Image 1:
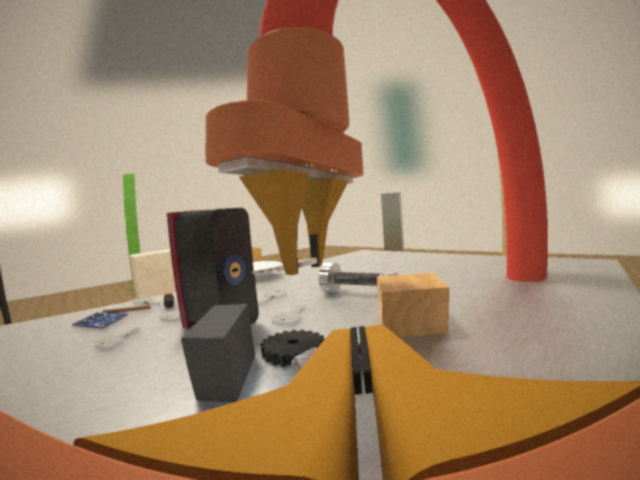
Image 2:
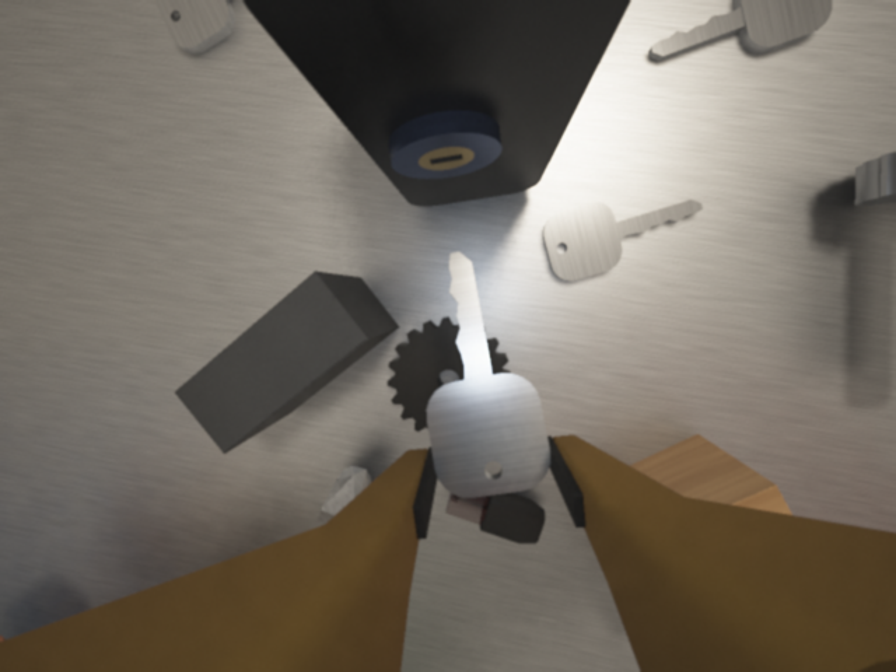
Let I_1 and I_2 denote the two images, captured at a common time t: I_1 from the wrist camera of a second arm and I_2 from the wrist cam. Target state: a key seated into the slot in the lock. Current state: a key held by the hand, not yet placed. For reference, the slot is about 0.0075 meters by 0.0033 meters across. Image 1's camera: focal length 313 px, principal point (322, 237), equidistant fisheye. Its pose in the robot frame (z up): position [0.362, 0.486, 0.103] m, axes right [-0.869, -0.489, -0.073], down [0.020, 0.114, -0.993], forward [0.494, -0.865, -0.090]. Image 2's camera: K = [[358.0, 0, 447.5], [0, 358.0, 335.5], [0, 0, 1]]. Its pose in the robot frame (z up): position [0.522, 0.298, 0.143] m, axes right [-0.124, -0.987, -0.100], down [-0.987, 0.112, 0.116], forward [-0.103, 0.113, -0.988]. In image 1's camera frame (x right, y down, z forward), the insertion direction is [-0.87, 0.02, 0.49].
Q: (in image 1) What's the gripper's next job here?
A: Tilt the key's back end 11° toward the bottom of the picture, pivoting on its leading end. Move the key 1 mm toward the top of the picture. Then push it straight in.
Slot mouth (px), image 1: (235, 270)
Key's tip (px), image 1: (253, 272)
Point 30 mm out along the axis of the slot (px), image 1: (261, 271)
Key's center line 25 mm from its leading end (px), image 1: (277, 267)
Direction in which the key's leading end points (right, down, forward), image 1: [-0.87, 0.20, 0.44]
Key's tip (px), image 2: (455, 254)
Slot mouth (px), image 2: (446, 159)
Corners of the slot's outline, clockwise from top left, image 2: (429, 159), (462, 153), (462, 159), (431, 164)
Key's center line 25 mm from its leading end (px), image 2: (473, 358)
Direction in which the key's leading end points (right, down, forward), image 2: [-0.17, -0.98, 0.08]
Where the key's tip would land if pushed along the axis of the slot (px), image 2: (444, 160)
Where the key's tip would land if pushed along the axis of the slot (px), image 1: (234, 271)
